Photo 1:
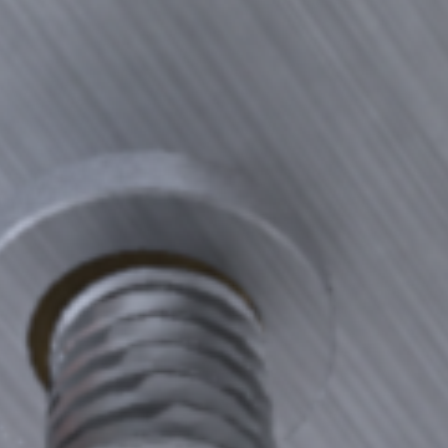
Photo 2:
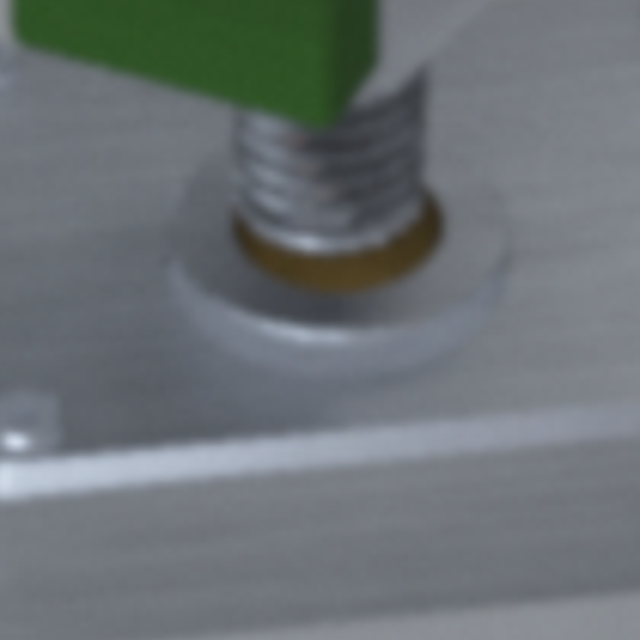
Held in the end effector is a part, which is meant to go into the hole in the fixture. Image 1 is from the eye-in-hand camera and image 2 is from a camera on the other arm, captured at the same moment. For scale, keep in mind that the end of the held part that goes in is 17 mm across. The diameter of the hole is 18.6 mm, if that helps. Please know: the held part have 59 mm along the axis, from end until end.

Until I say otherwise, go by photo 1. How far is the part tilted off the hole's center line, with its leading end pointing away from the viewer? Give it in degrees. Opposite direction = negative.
0
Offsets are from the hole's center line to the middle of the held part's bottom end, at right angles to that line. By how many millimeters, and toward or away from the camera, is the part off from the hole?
1.3 mm toward the camera.
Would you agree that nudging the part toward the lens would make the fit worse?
Yes
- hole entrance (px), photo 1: x=145, y=345
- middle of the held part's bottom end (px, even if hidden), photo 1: x=159, y=349
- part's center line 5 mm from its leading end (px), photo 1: x=159, y=401
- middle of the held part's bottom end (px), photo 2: x=328, y=194
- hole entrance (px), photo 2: x=338, y=221
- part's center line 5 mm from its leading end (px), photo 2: x=329, y=149
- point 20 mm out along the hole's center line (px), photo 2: x=339, y=35
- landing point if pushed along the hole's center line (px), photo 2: x=328, y=210
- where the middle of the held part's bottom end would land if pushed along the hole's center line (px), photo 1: x=159, y=331
